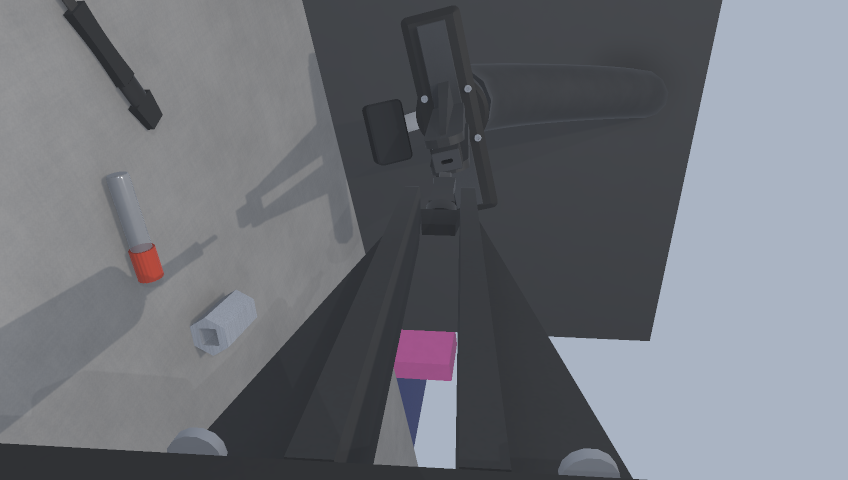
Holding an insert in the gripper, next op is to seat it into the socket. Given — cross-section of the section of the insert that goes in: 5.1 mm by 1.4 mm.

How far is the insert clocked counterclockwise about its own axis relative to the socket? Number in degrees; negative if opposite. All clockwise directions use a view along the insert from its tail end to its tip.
-13.9
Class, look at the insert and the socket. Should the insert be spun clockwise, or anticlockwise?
anticlockwise
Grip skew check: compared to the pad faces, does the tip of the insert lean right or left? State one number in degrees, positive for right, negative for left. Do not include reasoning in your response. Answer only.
0.0
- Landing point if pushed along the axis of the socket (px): [447, 161]
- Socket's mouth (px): [446, 161]
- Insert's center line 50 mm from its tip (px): [441, 209]
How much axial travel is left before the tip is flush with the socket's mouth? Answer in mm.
Unclear from nearly end-on: roughly 4 to 31 mm. A look from the side would help.
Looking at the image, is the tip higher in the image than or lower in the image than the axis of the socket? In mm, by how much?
0 mm
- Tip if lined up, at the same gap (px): [445, 174]
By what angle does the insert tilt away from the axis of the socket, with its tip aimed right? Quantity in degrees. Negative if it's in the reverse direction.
0.0
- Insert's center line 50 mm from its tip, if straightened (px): [441, 209]
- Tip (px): [445, 173]
